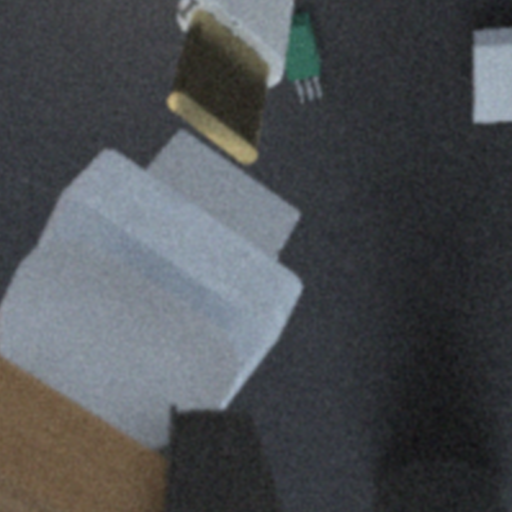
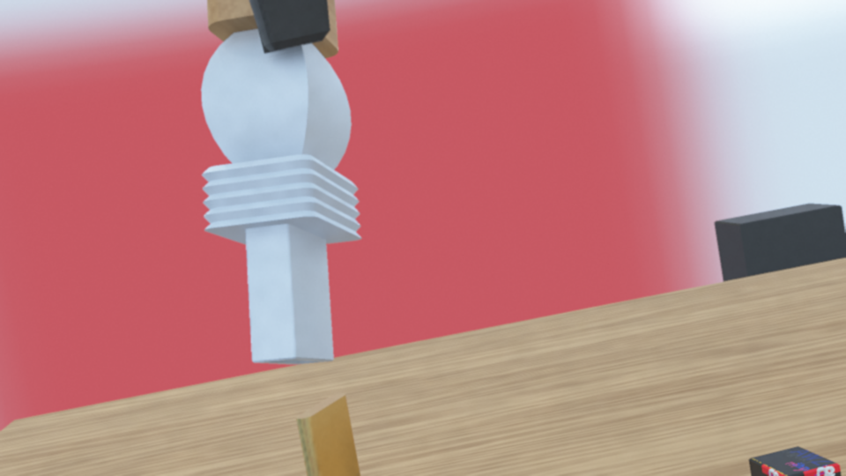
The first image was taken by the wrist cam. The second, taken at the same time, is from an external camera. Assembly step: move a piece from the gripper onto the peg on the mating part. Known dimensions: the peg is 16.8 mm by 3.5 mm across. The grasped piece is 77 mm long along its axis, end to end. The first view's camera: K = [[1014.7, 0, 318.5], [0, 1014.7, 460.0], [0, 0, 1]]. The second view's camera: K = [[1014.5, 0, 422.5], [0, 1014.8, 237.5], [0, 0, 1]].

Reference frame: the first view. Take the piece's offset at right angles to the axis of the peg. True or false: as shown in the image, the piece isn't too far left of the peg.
True
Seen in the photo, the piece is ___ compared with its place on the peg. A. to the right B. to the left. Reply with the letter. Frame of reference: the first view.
A
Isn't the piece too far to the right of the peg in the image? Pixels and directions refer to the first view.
Yes
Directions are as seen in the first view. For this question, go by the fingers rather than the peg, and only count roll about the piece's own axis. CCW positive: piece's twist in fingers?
-31°
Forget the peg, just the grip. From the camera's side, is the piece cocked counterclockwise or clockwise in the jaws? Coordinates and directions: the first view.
clockwise
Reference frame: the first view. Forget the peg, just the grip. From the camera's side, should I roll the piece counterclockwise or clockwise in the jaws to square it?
counterclockwise
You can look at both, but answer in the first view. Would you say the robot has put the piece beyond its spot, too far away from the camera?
Yes
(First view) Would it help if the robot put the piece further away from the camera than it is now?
No
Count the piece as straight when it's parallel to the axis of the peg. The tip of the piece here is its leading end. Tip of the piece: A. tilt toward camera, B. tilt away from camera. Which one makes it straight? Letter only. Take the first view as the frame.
A
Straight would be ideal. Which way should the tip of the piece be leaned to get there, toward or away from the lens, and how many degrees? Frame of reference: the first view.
Toward the lens, 7°
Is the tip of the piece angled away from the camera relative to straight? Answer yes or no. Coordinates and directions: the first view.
yes
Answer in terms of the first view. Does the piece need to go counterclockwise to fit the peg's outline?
No
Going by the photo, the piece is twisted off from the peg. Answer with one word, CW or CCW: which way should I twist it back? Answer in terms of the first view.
CW
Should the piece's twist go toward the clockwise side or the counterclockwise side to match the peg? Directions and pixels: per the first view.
clockwise
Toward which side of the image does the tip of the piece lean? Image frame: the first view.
Right
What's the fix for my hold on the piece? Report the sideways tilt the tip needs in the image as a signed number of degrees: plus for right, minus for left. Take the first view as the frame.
-13°
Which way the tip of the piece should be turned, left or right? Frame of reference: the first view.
It should be turned to the left.
